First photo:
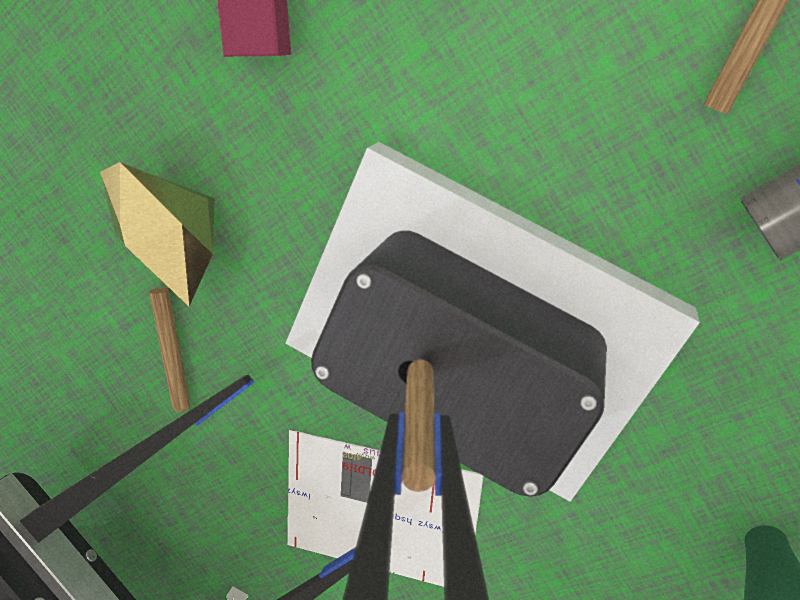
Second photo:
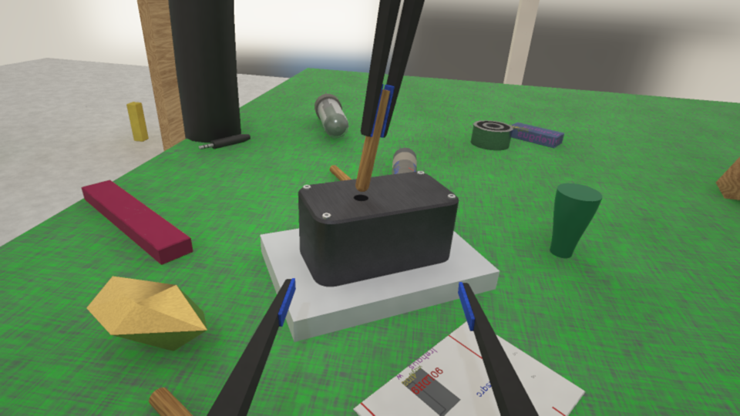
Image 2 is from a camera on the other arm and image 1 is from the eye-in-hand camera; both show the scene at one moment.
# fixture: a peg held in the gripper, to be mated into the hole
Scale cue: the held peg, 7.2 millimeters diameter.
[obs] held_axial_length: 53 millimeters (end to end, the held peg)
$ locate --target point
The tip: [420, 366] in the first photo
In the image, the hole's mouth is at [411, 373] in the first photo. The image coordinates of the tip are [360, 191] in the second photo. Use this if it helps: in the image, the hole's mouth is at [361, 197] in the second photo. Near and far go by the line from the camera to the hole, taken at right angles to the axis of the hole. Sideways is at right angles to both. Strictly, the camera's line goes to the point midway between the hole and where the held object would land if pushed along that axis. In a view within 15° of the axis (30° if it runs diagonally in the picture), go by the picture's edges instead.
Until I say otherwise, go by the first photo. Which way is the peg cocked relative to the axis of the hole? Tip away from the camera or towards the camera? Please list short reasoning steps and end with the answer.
Tip at [420, 366]
50 mm back along its center line: [418, 470]
If it were straight, that would be at [362, 466]
The difference has a component of 21.2 px towards the camera
At about 3.72 px/mm, that's 21.2 / 3.72 = 5.7 mm
Its tail end leans asin(5.7 / 50) = 7° that way, so its tip points away from the camera
Answer: away
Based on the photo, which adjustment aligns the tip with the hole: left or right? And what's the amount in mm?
1.5 mm left
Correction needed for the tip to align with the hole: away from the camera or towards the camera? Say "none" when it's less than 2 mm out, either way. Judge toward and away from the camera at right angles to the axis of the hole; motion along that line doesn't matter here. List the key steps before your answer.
The first photo: tip at [420, 366], hole at [411, 373]
The second photo: tip at [360, 191], hole at [361, 197]
Let g be the gap along the axis, d the offset away from the first photo's camera, and s the offset to the right in the first photo
s ≈ 1.5 mm
In the first photo it looks -2.8 mm out along the axis: 0.51 g + 0.86 d - 0.01 s = -2.8
In the second photo it looks 3.3 mm out along the axis: 0.9 g - 0.41 d + 0.16 s = 3.3
Solving: g = 1.5 mm, d = -4.1 mm
Answer: away
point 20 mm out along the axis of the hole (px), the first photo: [390, 407]
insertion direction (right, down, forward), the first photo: [0.27, -0.34, 0.90]
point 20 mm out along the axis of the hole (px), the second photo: [362, 161]
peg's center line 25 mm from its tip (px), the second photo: [371, 144]
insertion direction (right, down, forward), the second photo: [-0.05, 0.89, 0.46]
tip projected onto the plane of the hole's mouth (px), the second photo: [360, 194]
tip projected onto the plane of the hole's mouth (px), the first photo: [421, 364]
